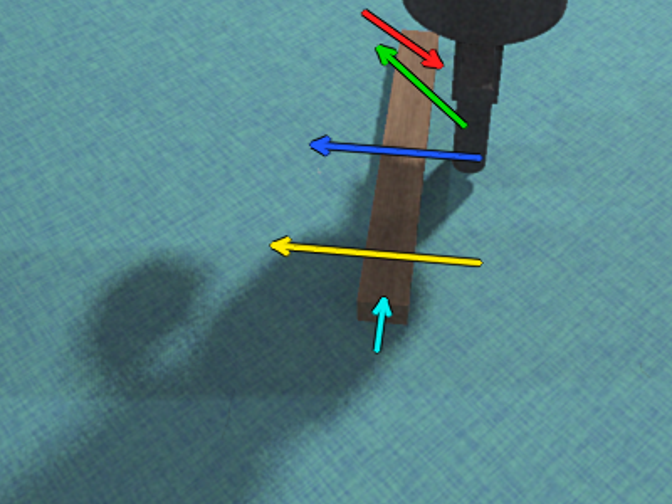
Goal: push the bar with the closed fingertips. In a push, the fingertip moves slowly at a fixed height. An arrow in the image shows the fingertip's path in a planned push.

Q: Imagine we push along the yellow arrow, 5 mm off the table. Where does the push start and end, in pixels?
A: From (479, 262) to (274, 245)

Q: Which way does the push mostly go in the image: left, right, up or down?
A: left

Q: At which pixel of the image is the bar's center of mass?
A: (403, 156)

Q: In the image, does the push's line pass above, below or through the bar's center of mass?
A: Below it

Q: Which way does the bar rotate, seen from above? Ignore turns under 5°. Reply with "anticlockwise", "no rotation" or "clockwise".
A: clockwise
